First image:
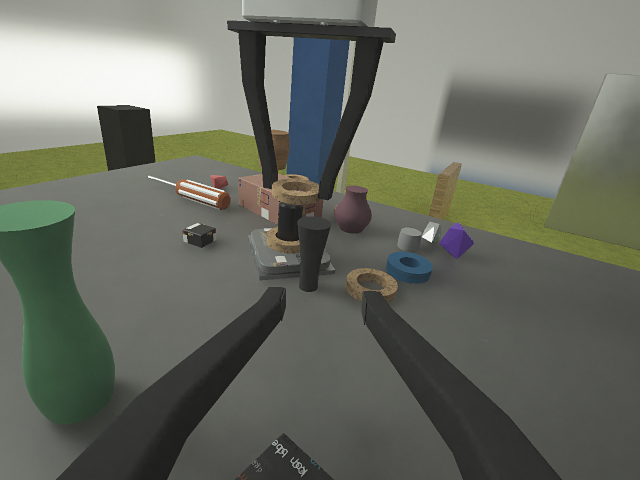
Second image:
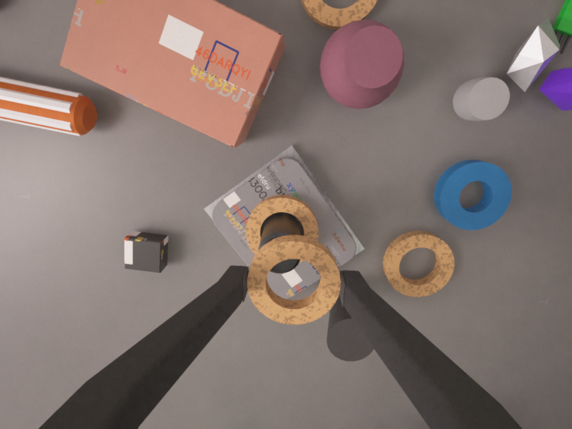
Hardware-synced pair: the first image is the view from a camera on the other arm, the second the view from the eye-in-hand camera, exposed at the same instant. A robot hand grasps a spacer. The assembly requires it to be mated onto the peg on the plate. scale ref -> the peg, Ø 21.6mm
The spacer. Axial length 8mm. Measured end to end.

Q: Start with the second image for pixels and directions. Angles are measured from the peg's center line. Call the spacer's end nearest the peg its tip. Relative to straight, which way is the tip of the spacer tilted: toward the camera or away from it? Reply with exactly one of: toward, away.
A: toward
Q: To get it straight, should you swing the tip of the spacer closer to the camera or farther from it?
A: farther
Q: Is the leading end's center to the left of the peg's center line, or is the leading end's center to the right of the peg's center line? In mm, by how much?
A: Right, 7.4 mm
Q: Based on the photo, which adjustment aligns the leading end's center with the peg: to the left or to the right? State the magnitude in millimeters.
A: Left, 7.4 mm
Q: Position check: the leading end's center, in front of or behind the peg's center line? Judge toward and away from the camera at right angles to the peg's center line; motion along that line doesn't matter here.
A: Behind
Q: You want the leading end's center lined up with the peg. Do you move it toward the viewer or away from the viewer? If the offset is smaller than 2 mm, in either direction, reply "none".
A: Toward
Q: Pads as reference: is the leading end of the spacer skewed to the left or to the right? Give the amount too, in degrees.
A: Left, 1°
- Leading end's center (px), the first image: (296, 195)
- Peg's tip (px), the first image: (291, 202)
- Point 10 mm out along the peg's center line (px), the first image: (291, 191)
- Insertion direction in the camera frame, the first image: [-0.09, 0.90, 0.43]
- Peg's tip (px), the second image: (279, 254)
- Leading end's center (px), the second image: (293, 276)
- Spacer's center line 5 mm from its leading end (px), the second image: (293, 281)
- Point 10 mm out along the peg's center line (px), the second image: (278, 263)
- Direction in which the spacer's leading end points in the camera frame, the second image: [0.02, -0.31, 0.95]
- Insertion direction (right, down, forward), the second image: [0.03, -0.27, 0.96]
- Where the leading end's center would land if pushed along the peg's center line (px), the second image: (293, 267)
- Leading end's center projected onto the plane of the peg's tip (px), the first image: (295, 206)
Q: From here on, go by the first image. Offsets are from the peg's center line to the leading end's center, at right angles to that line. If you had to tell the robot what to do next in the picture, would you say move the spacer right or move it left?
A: I'd say move it left.
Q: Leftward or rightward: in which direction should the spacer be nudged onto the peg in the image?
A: Leftward
